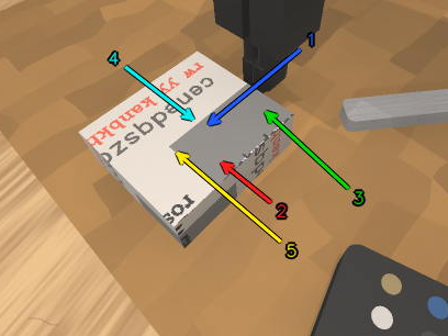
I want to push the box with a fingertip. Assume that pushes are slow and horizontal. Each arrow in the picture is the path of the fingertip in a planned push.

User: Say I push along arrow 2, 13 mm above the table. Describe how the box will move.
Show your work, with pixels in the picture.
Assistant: The push goes from [270, 201] to [222, 163].
In the picture, it goes mostly left.
The center of mass is at [191, 138].
The push's line passes through the center of mass.
Pushing left, through the center of mass, slides it with almost no turn.
Answer: It slides along with almost no turn.
